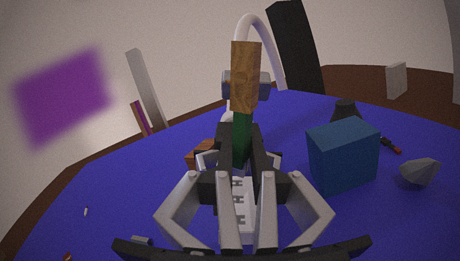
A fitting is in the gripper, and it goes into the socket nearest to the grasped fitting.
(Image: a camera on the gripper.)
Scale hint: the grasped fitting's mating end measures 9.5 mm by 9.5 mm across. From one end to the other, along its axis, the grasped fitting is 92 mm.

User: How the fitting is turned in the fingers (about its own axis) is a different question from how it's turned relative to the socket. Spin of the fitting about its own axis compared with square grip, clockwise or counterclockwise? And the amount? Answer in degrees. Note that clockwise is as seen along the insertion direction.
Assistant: Can't tell exactly from this view: probably between 30 degrees clockwise and 3 degrees counterclockwise. A closer look or another angle would help.
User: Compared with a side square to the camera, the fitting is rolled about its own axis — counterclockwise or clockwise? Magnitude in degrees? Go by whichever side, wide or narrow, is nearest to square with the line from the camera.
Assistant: Can't tell exactly from this view: probably between 47 degrees clockwise and 14 degrees clockwise. A closer look or another angle would help.
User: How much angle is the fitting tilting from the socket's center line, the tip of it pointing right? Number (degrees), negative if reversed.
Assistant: 0
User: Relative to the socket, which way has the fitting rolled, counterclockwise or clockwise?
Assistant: Clockwise
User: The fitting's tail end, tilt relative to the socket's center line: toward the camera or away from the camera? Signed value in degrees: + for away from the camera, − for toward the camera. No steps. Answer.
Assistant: -9
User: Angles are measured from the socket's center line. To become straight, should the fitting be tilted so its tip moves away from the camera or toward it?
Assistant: It should be tilted so its tip moves toward the camera.
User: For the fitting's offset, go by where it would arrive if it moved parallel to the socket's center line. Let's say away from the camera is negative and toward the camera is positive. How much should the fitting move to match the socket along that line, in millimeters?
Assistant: -3.0 mm
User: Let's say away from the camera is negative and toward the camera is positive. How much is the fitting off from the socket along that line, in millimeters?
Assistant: +3.0 mm
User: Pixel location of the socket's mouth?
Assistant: (237, 199)
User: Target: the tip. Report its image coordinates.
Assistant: (239, 172)
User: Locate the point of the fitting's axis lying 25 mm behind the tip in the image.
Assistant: (241, 145)
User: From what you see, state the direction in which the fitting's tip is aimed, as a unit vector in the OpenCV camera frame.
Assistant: [-0.02, 0.88, 0.47]
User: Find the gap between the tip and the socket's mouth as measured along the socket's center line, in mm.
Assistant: 29.1
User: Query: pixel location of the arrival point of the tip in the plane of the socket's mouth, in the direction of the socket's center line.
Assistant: (237, 201)
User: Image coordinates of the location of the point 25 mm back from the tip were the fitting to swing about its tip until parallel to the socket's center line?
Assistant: (241, 142)
